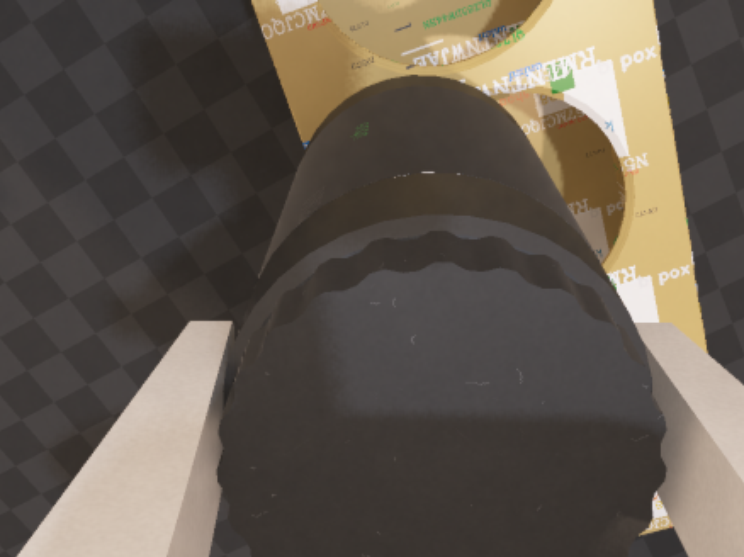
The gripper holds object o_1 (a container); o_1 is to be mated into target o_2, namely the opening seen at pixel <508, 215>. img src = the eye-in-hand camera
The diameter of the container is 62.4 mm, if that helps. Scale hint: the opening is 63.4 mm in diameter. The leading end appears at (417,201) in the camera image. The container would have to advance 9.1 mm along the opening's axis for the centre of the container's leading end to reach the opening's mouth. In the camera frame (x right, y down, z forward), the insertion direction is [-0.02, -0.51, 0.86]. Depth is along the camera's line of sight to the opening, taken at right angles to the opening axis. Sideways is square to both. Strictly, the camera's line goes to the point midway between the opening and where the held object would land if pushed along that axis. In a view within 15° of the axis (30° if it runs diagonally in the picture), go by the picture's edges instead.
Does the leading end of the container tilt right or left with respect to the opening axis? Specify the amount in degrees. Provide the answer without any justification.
2° right

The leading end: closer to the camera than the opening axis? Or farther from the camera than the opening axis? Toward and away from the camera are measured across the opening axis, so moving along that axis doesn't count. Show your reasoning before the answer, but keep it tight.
Leading end at (417,201), opening at (508,215)
Gap along the axis ≈ 9.1 mm
Pushed straight in, it lands at (414,190)
Its miss has a component of 56.2 px closer to the camera
Scale that way ≈ 3.59 px/mm
Offset = 56.2 / 3.59 = 15.7 mm
So: Closer

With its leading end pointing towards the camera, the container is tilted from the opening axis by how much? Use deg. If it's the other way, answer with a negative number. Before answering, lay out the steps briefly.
If it were straight, the container would be seen about 19° from end-on
It's seen about 16° from end-on
Its tail end leans 19 - 16 = 3° closer to the camera, so its leading end points farther from the camera
So: -3
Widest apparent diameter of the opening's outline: 243 px
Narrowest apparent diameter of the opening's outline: 220 px
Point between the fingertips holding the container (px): (428,362)
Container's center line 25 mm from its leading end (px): (419,231)
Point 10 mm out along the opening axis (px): (514,227)
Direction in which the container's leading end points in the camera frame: [0.03, -0.48, 0.88]
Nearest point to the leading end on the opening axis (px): (513,226)
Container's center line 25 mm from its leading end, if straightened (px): (424,236)
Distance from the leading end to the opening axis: 26.2 mm
